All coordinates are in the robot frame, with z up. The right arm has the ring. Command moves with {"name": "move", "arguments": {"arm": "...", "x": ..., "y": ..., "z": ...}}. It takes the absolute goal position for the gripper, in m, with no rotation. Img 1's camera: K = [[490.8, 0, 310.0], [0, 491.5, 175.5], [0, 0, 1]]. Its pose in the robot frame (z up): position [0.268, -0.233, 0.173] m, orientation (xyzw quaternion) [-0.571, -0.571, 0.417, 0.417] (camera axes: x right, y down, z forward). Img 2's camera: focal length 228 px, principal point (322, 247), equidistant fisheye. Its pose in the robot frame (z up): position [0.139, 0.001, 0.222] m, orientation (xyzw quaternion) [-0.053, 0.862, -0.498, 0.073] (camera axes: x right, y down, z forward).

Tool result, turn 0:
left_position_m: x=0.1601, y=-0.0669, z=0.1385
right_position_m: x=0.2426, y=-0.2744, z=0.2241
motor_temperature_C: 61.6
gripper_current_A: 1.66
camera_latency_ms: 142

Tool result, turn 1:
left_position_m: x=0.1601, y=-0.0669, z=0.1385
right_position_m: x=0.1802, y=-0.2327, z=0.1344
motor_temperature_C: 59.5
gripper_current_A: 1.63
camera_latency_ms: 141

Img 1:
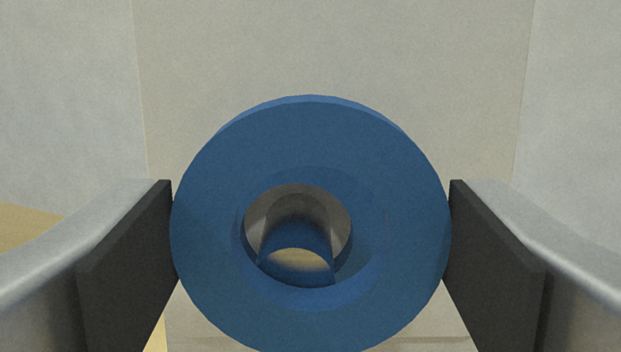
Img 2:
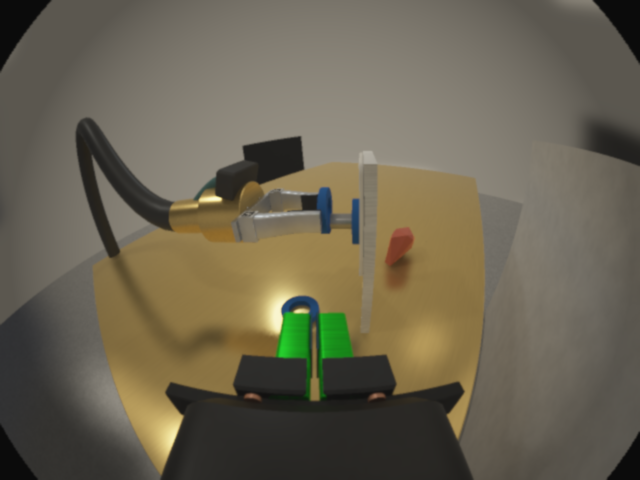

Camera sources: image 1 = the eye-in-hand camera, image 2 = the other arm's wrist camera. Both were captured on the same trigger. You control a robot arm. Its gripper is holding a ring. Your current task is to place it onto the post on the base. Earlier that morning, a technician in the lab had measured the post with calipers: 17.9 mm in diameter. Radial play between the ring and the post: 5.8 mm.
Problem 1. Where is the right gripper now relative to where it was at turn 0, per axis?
x=-0.0624, y=0.0417, z=-0.0897

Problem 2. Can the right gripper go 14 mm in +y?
{"name": "move", "arguments": {"arm": "right", "x": 0.1802, "y": -0.2187, "z": 0.1344}}
